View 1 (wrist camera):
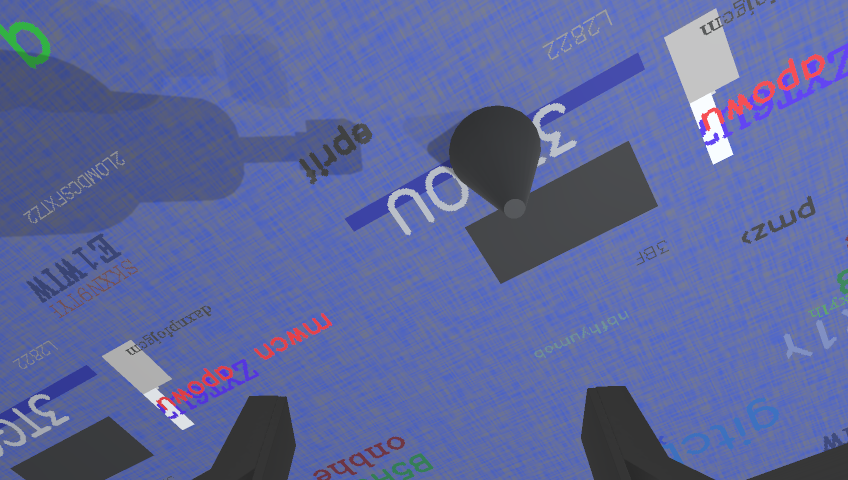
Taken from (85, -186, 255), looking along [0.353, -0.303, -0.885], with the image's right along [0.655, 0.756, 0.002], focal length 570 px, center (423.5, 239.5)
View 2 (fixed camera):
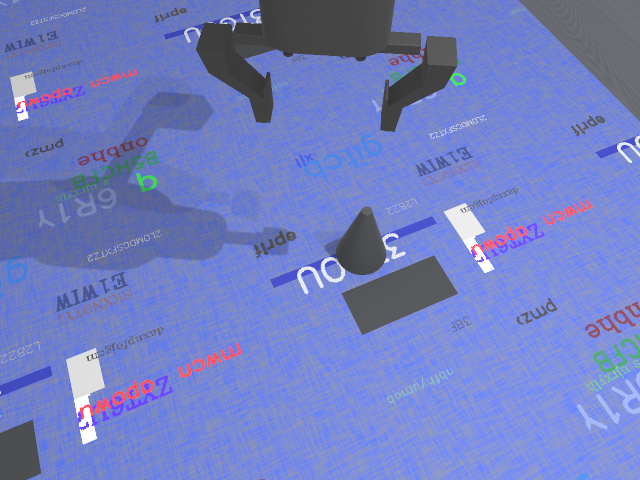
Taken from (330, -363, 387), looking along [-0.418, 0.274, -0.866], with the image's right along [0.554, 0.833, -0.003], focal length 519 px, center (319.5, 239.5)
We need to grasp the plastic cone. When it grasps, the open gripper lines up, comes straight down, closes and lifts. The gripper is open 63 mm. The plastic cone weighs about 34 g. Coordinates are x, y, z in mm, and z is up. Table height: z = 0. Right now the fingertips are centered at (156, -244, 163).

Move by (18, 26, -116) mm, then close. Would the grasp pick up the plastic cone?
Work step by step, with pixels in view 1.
Open fingertips: (430, 194) and (591, 189)
Their height above the table: 48 mm
Way in: clear.
The fingers overlap it by 17 mm from their tips.
Width at the pads: 16 mm
Once gripped, the pads press on it about 15° from head-on.
Weight: about 34 g
Center of mass: (499, 165), 0 mm horizontally from the middle of where it's gripped
The pads can hold that.
Answer: Yes.
